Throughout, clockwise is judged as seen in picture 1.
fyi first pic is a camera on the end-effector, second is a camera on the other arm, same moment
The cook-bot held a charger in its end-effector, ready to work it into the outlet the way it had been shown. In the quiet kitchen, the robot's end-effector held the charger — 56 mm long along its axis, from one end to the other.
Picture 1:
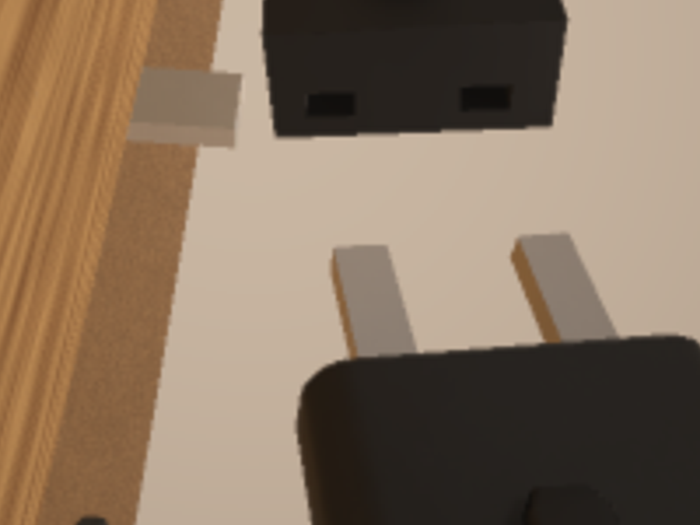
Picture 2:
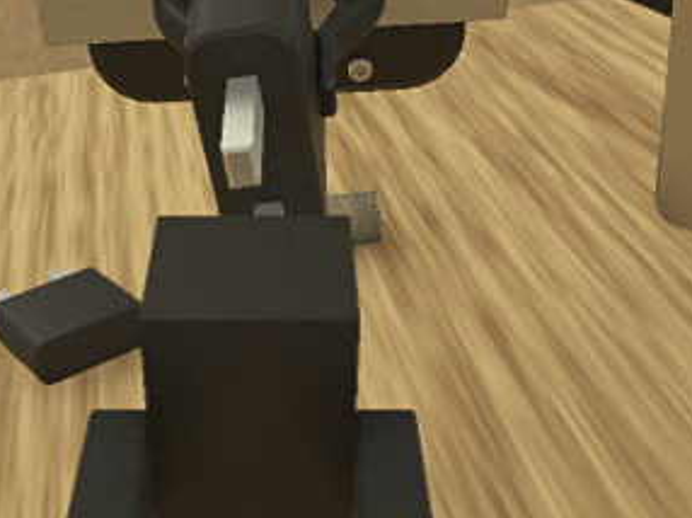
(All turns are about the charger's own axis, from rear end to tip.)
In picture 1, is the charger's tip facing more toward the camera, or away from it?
Away
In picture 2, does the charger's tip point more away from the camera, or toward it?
Toward
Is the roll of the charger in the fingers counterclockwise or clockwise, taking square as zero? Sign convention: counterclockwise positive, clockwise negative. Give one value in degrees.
-5
